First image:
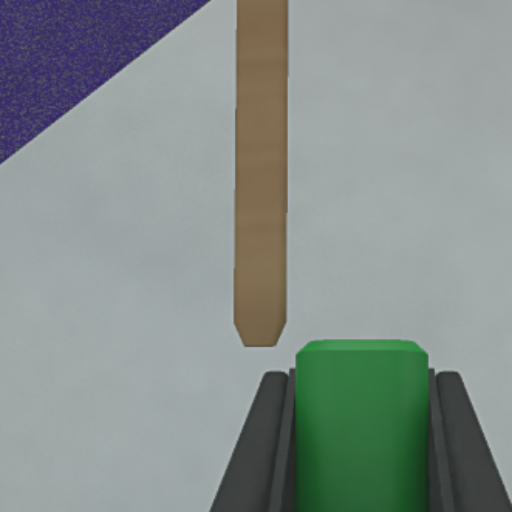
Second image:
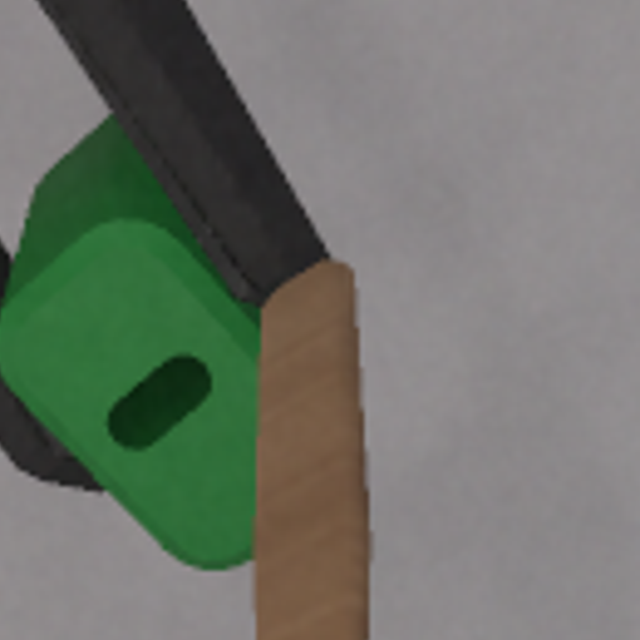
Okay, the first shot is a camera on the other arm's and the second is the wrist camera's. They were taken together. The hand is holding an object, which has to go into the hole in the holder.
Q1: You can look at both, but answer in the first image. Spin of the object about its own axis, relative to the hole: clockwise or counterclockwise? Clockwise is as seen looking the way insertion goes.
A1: clockwise
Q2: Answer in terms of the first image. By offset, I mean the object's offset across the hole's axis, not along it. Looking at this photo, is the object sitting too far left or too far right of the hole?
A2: It's sitting too far left.
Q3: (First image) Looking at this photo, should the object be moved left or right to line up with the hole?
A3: It should be moved right.
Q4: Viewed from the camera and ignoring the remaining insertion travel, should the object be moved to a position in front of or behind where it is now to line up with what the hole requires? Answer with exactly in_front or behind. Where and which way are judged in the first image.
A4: in_front
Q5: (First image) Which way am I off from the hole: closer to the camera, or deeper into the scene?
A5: Deeper into the scene.
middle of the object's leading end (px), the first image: (259, 346)
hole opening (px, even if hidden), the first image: (364, 349)
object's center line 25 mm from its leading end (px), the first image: (260, 198)
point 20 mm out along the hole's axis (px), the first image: (364, 231)
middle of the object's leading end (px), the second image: (307, 282)
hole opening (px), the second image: (159, 402)
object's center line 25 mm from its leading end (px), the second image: (309, 384)
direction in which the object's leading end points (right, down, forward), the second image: [-0.02, -0.53, 0.84]
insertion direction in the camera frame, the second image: [-0.02, -0.53, 0.84]
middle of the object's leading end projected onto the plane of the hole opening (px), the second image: (307, 279)
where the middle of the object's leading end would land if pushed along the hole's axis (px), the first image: (259, 350)
